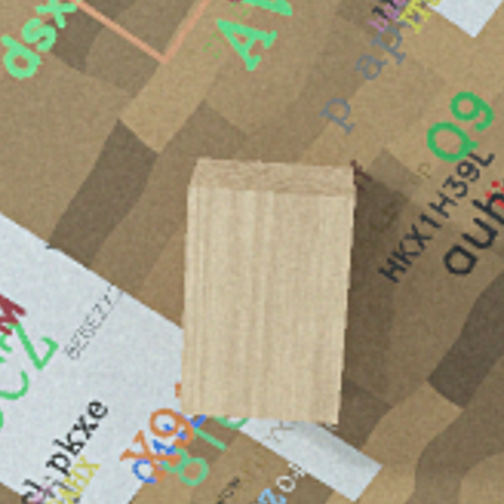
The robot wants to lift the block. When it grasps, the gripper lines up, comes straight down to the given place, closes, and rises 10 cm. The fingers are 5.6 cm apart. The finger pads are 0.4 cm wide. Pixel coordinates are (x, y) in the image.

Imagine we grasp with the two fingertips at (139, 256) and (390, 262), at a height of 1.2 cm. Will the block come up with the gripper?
Yes
